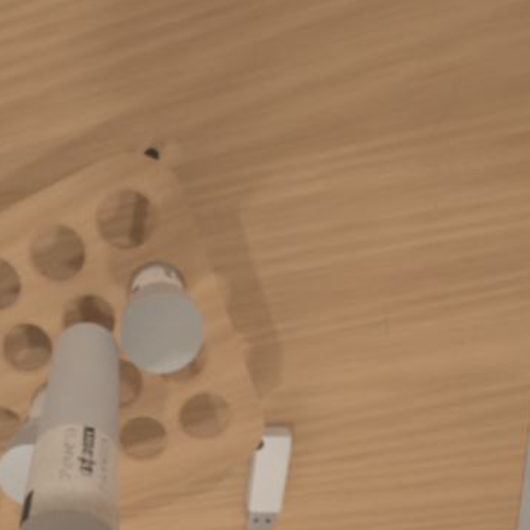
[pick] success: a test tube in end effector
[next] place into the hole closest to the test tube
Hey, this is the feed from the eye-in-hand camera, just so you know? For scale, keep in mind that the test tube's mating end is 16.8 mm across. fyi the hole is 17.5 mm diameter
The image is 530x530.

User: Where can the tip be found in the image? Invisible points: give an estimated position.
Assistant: [87, 350]

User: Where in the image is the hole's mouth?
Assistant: [89, 321]

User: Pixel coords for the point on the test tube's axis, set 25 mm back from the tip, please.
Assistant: [81, 403]

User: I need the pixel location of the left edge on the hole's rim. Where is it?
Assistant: [63, 320]

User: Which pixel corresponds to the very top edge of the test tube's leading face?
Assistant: [87, 324]

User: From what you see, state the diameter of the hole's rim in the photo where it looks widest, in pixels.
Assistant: 52 px

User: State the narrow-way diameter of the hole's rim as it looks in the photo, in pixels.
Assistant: 50 px

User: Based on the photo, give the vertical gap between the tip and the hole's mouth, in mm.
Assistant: 42 mm

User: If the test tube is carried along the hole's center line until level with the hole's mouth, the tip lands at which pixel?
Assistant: [98, 312]

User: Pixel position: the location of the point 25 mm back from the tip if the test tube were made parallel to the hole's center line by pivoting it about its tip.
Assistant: [76, 384]

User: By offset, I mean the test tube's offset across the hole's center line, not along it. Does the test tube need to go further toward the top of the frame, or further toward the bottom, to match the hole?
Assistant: Further toward the bottom

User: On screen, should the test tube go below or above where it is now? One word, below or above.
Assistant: below

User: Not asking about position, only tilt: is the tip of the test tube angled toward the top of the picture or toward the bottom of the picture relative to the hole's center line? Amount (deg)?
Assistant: up, 11.1°

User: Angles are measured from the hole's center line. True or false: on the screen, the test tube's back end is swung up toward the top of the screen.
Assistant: False
